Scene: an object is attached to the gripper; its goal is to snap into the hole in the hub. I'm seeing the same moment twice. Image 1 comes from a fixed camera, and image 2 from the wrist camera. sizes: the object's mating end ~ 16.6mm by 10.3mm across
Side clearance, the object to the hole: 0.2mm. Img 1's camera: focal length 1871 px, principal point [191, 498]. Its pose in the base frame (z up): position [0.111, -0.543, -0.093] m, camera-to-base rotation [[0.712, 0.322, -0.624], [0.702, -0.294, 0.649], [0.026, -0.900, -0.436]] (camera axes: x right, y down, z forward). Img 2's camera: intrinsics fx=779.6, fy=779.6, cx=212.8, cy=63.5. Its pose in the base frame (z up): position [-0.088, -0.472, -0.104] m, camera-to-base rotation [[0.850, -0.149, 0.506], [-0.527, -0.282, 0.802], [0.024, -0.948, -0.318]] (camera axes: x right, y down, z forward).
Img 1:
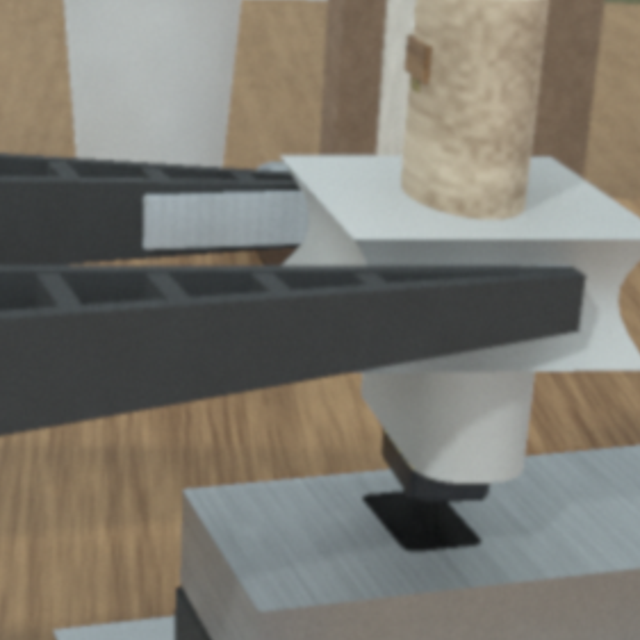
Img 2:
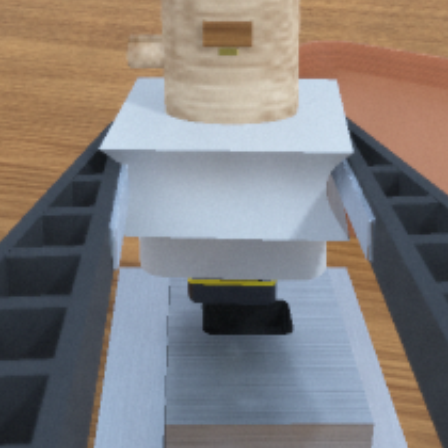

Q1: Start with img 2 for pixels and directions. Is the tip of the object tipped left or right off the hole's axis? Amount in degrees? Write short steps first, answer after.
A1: Tip at [233, 289]
50 mm back along its center line: [230, 37]
If it were straight, that would be at [242, 40]
The difference has a component of 12.6 px left
At about 5.8 px/mm, that's 12.6 / 5.8 = 2.2 mm
Its rear end leans asin(2.2 / 50) = 3° that way, so its tip points right
Answer: right, 3 deg
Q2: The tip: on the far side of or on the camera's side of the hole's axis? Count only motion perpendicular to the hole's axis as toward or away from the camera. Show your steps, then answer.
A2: Img 2: tip at [233, 289], hole at [246, 316]
Img 1: tip at [433, 477], hole at [420, 519]
Let g be the gap along the axis, d the offset away from img 2's camera, and s the offset to the right in img 2
s ≈ -2.8 mm
In img 2 it looks 4.8 mm out along the axis: 0.8 g + 0.59 d + 0.01 s = 4.8
In img 1 it looks 1.1 mm across the axis (right is positive): 0.95 d + 0.32 s = 1.1
Solving: g = 4.5 mm, d = 2.1 mm
Answer: far side
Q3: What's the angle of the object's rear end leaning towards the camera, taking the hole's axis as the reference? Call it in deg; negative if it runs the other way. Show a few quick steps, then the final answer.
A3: If it were straight, the object would be seen about 55° from end-on
It's seen about 57° from end-on
Its rear end leans 57 - 55 = 2° away from the camera, so its tip points towards the camera
Answer: -2
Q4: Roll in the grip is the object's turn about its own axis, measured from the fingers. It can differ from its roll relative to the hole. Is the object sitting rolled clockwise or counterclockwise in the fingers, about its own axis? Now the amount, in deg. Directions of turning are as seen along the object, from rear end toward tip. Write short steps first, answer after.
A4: Across its tip, its midline runs from [192, 288] to [274, 290]
Square in the fingers, that would run from [192, 290] to [274, 287]
So it's rolled about 6° clockwise
Answer: clockwise, 6 deg
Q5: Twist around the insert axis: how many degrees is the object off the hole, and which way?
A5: 6°, clockwise
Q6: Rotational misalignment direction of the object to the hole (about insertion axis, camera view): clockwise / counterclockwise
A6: clockwise
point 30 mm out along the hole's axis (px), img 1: [440, 294]
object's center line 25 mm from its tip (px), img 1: [452, 288]
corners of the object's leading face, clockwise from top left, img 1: [380, 455], [452, 453], [488, 500], [412, 502]
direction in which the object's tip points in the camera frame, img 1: [-0.04, 0.92, 0.39]
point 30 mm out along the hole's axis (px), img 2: [253, 174]
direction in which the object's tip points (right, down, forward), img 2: [0.02, 0.96, 0.29]
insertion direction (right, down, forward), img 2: [-0.02, 0.95, 0.32]
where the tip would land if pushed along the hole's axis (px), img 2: [232, 308]
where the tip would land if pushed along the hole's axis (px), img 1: [430, 508]
